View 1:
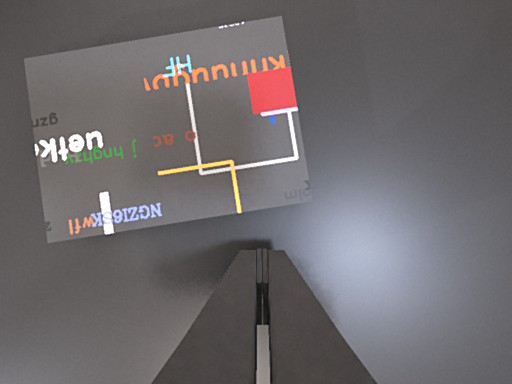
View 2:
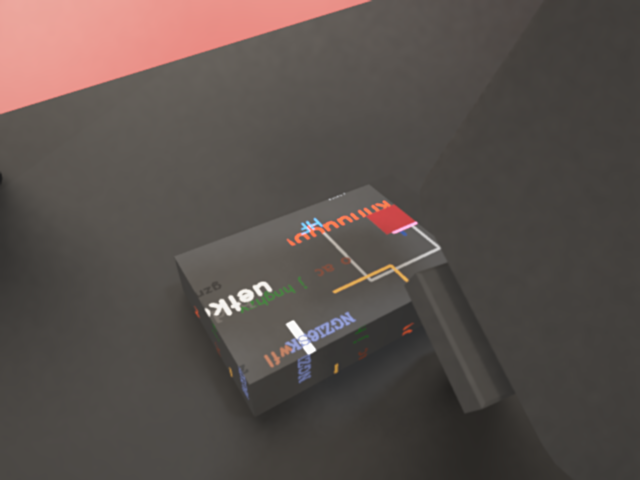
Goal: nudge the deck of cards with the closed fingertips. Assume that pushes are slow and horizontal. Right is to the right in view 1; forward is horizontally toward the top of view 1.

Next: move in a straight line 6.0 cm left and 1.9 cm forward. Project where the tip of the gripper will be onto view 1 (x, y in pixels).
(89, 211)

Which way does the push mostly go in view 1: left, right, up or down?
left

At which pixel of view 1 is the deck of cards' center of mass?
(173, 134)

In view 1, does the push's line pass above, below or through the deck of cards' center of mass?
Below it

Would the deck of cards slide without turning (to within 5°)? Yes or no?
No

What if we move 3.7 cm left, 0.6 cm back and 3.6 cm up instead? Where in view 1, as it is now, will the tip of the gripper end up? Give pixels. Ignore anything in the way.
(98, 328)

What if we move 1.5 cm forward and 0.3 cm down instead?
(262, 224)
